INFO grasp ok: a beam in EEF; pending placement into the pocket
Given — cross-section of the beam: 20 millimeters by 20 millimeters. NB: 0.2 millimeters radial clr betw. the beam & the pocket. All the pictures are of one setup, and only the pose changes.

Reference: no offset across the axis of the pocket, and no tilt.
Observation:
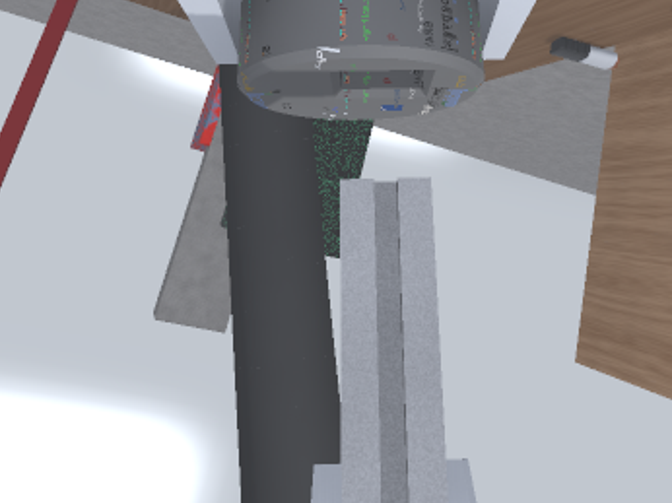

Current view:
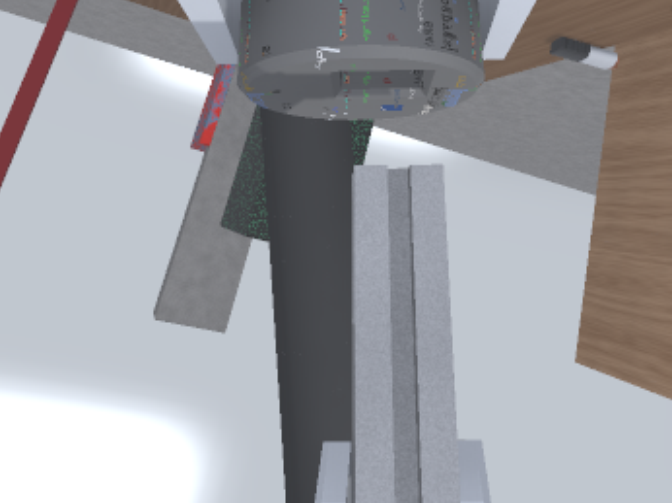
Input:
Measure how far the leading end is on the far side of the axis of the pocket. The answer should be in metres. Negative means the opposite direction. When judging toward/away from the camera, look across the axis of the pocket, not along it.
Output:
0.001

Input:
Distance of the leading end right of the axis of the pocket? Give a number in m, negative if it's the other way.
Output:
0.003

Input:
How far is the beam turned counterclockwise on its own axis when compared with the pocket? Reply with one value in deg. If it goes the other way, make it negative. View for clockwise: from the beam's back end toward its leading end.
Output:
-3

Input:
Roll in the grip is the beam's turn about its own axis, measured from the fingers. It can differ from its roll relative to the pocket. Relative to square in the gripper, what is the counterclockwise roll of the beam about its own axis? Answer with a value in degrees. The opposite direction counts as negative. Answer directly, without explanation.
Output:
-7
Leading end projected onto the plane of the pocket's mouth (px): [391, 86]

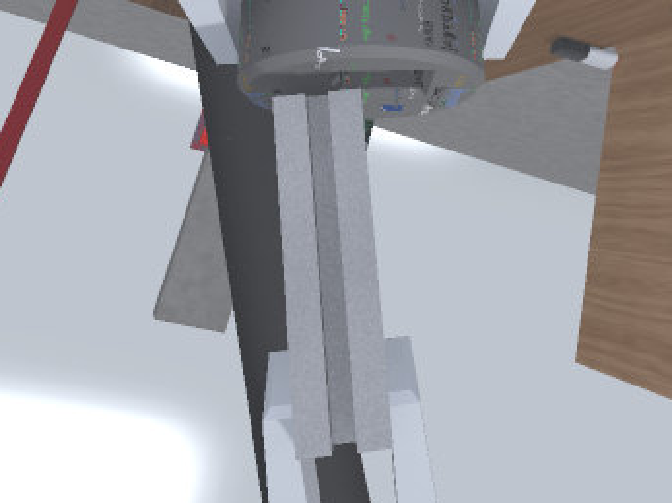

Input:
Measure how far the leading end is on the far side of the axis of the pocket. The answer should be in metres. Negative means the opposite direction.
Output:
-0.002

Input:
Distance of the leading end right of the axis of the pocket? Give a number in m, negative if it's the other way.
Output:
-0.015

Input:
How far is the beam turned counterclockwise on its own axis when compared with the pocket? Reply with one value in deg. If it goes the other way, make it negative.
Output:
0

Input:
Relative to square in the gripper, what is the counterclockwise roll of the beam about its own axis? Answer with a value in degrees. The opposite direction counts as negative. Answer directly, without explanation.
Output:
0
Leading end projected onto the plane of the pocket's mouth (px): [319, 84]

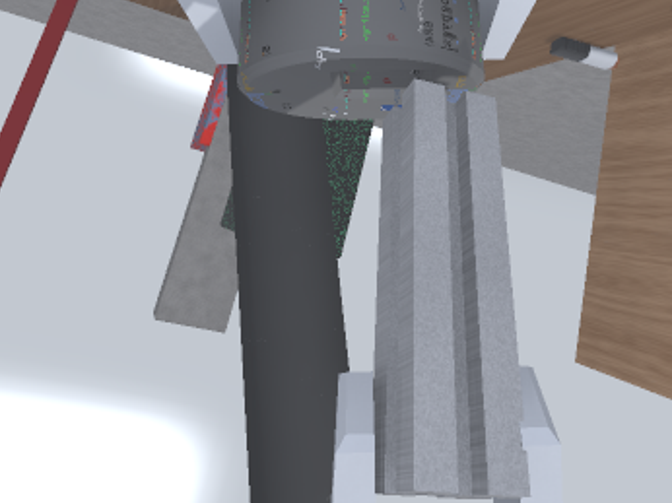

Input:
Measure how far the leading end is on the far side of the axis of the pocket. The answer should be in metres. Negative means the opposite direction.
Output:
-0.004

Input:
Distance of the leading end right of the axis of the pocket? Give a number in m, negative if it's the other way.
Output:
0.013

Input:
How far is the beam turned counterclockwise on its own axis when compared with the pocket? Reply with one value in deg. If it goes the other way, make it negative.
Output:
-19

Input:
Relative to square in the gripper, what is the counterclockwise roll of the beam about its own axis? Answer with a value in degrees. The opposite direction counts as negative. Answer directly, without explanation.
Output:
-19
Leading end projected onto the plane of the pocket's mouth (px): [435, 78]

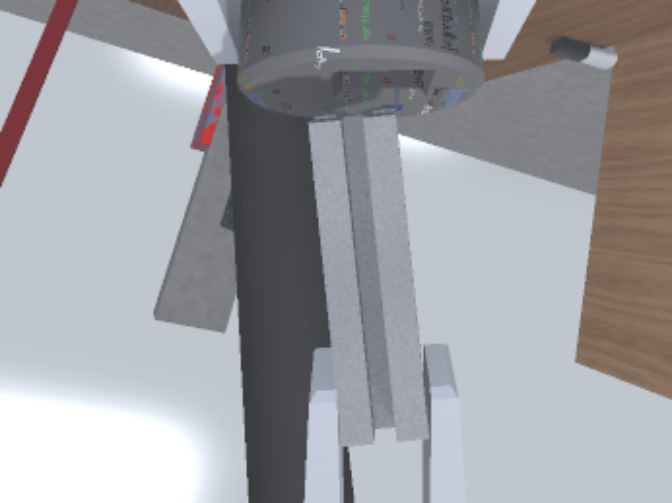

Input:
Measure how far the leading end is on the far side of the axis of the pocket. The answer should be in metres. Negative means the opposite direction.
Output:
0.000

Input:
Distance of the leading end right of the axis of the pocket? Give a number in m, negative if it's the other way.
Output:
-0.007

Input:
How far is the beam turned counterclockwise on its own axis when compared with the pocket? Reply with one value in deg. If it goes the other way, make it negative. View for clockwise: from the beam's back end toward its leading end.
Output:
4

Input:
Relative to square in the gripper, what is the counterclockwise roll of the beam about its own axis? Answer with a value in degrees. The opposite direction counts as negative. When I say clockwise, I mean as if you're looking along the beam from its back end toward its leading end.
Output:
3
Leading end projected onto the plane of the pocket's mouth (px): [354, 86]

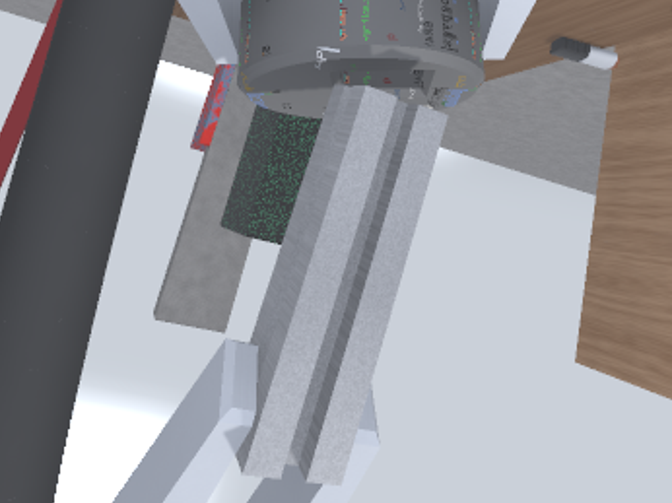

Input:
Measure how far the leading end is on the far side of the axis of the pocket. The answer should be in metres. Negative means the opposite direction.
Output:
-0.014

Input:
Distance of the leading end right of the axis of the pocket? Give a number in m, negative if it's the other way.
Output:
0.002

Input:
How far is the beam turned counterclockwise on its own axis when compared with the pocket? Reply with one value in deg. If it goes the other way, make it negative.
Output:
-24

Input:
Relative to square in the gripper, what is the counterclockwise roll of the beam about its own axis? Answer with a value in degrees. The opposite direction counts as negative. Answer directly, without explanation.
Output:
-2
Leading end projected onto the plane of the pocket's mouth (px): [387, 68]

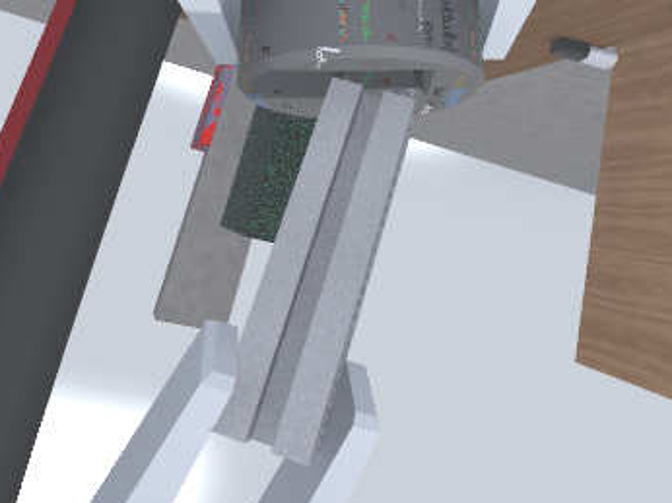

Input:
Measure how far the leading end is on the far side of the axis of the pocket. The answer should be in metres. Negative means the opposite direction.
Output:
0.001

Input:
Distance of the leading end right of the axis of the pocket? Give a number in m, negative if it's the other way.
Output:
-0.002

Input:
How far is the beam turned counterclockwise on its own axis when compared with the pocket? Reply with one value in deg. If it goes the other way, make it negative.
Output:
3

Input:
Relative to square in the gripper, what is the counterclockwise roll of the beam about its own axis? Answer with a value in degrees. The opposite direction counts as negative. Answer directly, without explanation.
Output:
27
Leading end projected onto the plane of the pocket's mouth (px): [374, 86]

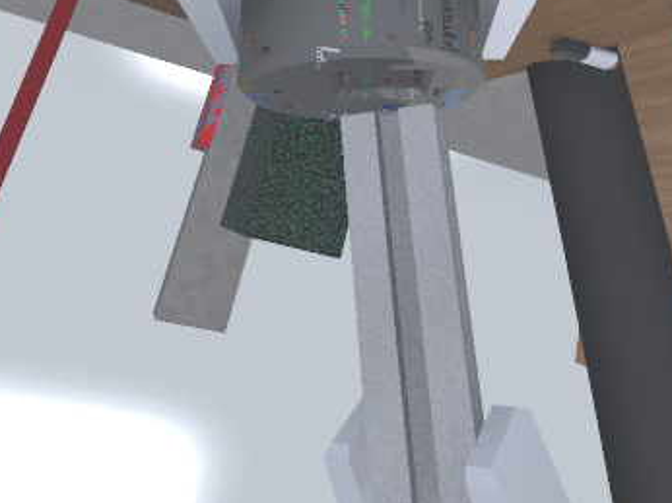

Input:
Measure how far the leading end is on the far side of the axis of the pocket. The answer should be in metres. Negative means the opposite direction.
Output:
-0.011

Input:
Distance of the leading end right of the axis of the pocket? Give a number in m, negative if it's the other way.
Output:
0.003

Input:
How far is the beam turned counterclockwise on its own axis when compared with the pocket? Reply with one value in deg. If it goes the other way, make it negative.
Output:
14

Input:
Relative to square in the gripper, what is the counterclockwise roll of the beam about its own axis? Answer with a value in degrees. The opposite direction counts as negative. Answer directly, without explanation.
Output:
-23
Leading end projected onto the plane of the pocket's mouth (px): [393, 71]
